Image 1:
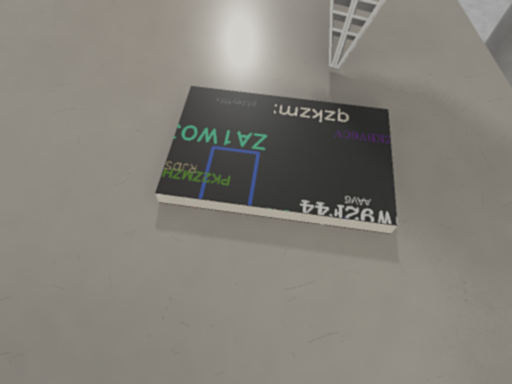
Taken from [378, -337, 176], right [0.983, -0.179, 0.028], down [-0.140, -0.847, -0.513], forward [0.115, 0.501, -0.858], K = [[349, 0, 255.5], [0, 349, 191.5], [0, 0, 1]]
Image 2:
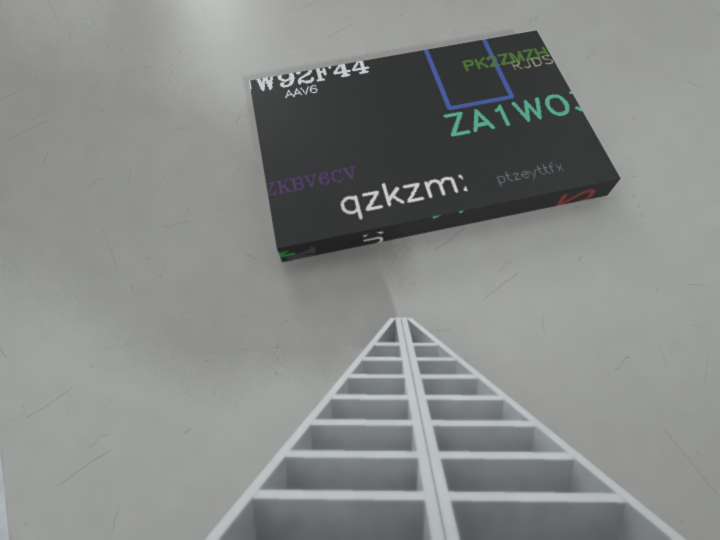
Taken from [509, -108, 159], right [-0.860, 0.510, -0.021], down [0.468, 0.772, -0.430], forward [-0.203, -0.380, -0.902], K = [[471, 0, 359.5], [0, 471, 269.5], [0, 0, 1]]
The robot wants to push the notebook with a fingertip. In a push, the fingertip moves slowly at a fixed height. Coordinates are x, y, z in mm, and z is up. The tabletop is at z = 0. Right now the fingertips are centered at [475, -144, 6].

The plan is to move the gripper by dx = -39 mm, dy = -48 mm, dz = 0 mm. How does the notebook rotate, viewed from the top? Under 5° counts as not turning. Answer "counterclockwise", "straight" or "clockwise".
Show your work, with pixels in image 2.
The push goes from [400, 337] to [418, 185].
In image 2, it goes mostly up.
The center of mass is at [420, 135].
The push's line passes through the center of mass.
Pushing up, through the center of mass, slides it with almost no turn.
Answer: straight
